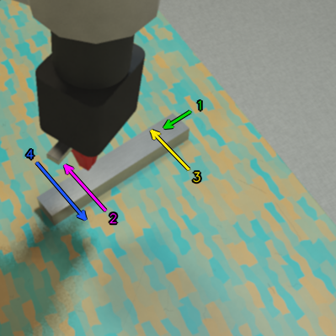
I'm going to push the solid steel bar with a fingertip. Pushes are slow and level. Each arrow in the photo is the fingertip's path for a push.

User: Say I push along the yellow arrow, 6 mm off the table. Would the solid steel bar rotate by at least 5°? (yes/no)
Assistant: yes
